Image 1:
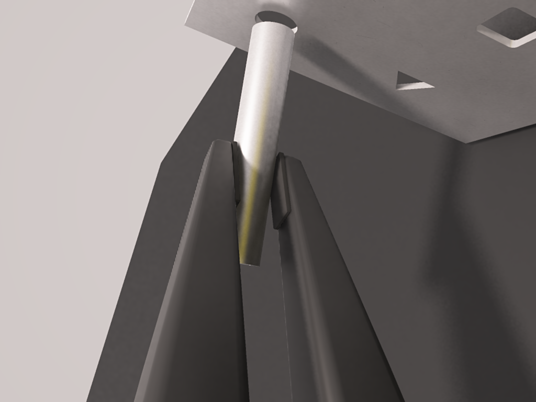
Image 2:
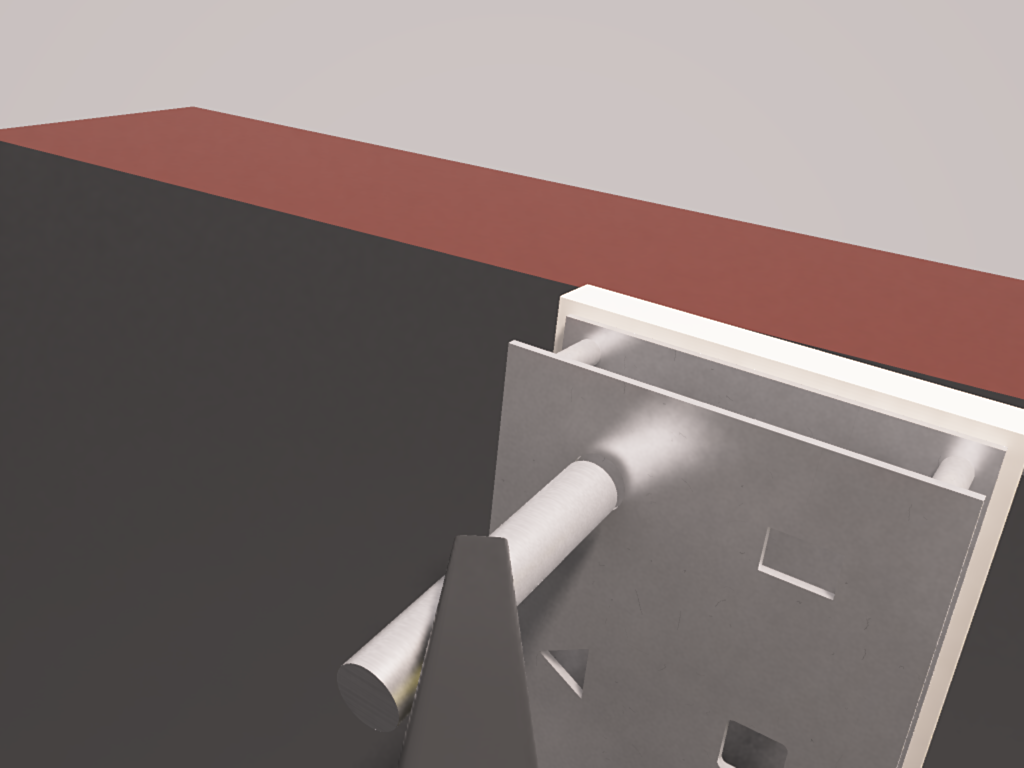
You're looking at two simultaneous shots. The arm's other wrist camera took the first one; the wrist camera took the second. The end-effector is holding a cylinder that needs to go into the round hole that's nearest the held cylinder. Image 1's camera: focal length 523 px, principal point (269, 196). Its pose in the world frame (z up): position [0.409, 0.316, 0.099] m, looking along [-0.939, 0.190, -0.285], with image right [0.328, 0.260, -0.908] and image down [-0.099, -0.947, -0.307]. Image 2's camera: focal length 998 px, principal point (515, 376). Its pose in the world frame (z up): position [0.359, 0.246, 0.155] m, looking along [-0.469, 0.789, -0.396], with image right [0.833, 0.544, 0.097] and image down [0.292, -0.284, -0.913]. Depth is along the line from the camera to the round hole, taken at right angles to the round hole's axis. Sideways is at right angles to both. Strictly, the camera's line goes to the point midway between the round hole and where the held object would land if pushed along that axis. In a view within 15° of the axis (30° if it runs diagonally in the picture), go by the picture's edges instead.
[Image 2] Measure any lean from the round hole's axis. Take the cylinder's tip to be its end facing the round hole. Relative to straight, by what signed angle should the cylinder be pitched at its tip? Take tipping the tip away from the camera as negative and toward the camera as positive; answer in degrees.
-6°
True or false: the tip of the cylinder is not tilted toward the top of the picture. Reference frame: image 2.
False
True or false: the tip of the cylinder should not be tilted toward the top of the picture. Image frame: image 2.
True
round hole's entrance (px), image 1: (275, 23)
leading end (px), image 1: (273, 32)
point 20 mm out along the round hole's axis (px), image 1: (253, 101)
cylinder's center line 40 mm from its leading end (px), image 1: (247, 199)
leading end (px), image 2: (590, 488)
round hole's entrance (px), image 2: (596, 483)
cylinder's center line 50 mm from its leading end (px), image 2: (389, 676)
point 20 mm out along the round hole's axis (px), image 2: (532, 532)
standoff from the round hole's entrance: 2 mm
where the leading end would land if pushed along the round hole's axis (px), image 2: (596, 483)
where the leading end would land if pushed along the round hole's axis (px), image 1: (275, 23)
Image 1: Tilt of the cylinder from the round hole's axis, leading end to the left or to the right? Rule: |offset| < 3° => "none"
left
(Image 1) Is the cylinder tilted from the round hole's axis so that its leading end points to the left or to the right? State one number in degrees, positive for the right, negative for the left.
-7
